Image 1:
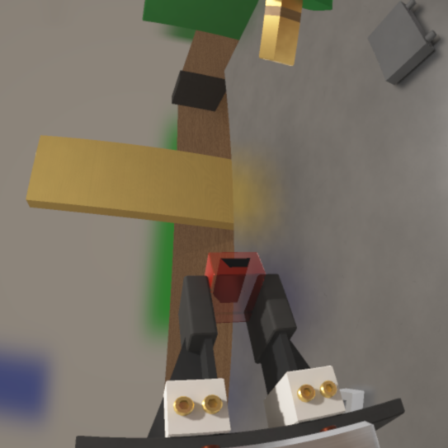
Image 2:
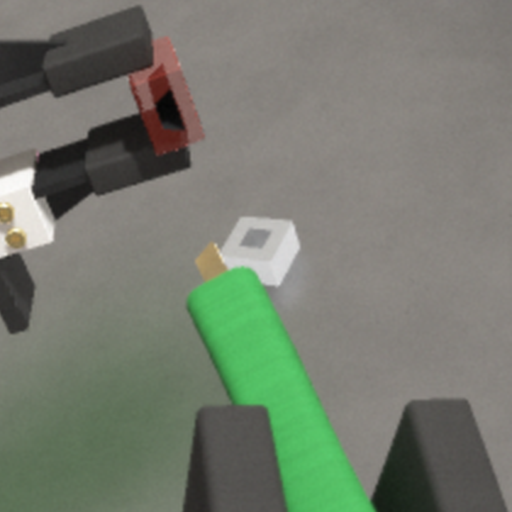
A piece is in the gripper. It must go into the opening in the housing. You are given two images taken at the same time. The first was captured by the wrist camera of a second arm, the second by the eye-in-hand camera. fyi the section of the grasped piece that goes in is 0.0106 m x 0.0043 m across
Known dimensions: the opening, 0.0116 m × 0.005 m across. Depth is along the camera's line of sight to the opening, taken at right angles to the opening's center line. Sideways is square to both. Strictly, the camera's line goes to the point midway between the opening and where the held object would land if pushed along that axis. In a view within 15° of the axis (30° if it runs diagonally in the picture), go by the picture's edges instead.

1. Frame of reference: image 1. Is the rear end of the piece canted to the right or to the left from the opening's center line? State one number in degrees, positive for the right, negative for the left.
+2.4
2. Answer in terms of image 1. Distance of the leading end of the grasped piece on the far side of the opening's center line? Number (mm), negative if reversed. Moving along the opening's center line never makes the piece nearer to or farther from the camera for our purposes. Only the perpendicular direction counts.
+0.7
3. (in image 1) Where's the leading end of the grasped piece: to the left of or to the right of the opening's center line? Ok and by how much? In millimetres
1.8 mm right
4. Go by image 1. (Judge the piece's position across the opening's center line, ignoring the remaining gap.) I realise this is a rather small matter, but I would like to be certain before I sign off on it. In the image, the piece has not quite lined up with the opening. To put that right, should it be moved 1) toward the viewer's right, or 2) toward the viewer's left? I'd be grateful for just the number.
2
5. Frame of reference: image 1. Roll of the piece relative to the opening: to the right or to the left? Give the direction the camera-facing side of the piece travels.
Right
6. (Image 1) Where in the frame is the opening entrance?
(237, 262)
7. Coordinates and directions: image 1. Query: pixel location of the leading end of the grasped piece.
(279, 62)
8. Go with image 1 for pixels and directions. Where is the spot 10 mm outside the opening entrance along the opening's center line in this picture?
(242, 240)
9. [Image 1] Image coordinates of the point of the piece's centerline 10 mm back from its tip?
(284, 27)
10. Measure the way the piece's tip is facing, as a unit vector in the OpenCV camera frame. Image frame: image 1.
[-0.09, 0.85, 0.51]
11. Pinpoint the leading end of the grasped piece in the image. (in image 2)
(212, 266)
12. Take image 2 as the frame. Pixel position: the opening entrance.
(168, 113)
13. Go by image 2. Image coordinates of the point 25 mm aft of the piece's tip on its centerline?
(255, 354)
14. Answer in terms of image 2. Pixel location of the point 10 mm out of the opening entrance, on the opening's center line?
(173, 129)
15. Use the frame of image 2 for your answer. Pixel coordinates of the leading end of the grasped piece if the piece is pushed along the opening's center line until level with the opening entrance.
(171, 120)
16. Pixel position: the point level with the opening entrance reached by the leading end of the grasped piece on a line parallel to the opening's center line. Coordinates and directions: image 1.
(242, 262)
